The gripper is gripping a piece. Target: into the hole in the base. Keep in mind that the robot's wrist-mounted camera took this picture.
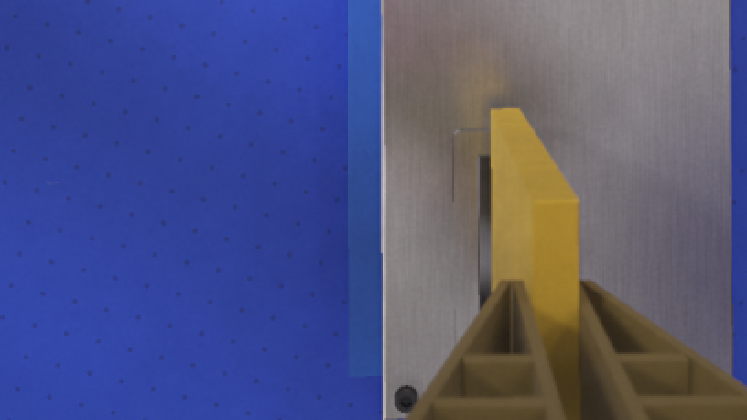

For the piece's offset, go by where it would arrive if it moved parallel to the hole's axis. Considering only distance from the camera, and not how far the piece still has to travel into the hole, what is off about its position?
It is too close to the camera
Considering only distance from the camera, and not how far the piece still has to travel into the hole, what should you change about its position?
Move it farther from the camera
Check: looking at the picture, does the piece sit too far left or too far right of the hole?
Too far right
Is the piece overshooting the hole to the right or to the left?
right
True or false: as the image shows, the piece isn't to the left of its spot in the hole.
True
